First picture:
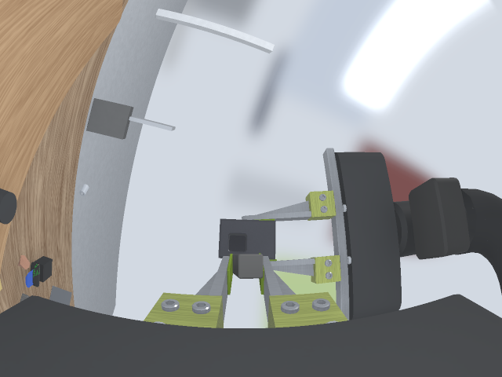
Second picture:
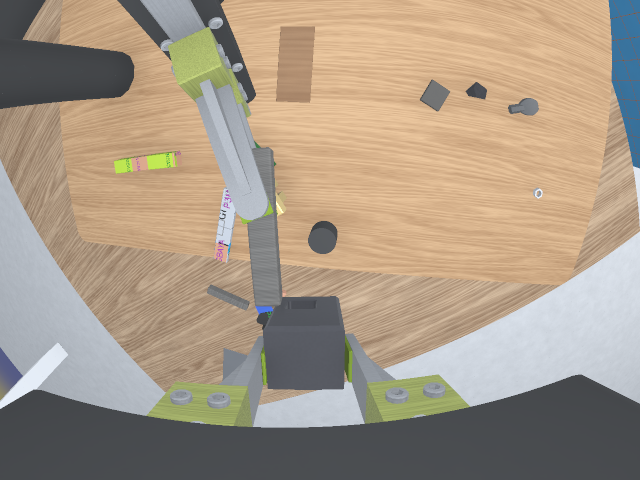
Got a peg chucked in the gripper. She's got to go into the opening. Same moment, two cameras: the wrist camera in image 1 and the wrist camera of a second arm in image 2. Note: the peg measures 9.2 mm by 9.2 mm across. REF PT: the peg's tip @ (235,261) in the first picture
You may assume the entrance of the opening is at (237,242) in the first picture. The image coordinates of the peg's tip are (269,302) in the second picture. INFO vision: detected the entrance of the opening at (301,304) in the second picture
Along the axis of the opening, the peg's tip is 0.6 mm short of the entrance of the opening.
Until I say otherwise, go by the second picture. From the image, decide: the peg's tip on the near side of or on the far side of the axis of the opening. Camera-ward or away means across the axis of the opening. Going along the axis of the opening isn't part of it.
far side
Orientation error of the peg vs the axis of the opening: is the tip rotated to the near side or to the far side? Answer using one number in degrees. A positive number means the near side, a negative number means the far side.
-5
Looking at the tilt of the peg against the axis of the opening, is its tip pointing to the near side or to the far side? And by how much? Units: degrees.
far side, 5°
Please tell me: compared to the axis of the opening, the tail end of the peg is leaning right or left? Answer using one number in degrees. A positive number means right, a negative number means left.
-2
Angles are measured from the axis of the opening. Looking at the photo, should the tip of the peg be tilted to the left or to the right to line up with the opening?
To the left.
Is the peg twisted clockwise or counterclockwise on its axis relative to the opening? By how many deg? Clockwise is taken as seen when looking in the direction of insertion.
counterclockwise, 2°
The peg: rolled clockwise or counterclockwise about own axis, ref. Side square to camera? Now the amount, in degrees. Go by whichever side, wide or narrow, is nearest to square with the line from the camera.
clockwise, 9°
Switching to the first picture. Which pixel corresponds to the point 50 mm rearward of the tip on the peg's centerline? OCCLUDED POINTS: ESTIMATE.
(249,265)
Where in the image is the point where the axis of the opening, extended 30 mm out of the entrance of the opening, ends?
(238,238)
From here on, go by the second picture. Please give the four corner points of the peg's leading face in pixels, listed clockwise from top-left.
(260,298), (281,297), (279,306), (256,306)
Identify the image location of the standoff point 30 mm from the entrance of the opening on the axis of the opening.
(298,219)
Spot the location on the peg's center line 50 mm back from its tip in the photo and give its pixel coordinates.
(258,161)
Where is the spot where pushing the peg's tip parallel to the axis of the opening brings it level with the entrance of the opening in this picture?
(269,303)
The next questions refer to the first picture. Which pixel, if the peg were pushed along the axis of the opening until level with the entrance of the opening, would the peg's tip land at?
(235,261)
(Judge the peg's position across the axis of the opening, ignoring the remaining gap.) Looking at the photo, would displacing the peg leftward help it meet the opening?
No
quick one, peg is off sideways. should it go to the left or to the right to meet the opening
to the right
